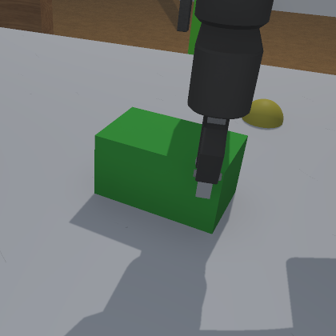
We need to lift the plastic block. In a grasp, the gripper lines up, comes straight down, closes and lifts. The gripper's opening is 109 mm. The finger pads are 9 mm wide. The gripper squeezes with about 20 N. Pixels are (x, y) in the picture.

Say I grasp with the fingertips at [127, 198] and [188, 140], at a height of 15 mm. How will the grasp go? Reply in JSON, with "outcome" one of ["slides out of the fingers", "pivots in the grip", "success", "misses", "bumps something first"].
{"outcome": "success"}
